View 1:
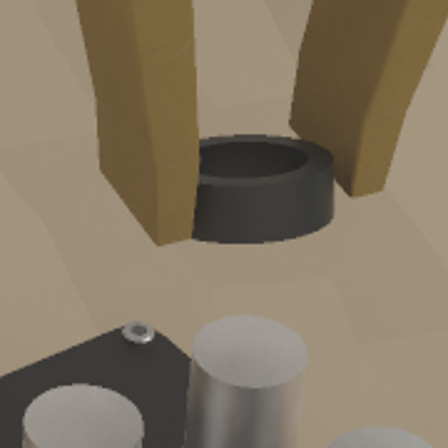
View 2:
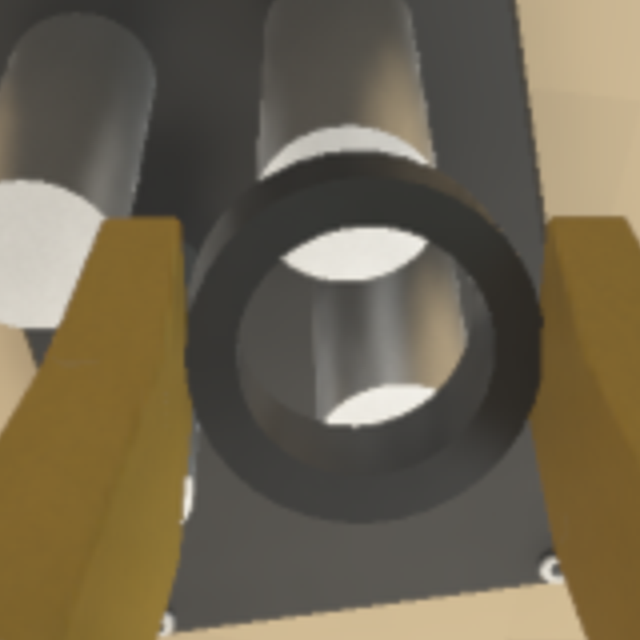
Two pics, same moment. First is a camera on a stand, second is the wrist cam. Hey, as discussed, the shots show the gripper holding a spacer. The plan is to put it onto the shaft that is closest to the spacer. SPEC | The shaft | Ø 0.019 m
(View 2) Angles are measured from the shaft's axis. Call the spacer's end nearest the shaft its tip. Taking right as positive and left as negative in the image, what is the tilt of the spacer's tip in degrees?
-4°

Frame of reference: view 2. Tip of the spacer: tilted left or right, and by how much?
Left by 4°

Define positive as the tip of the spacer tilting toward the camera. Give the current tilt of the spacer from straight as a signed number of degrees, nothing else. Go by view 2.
-19

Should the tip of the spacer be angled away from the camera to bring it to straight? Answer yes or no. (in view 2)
no

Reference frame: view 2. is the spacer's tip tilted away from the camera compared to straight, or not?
yes

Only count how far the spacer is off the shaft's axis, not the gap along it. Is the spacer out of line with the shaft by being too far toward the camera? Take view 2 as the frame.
Yes
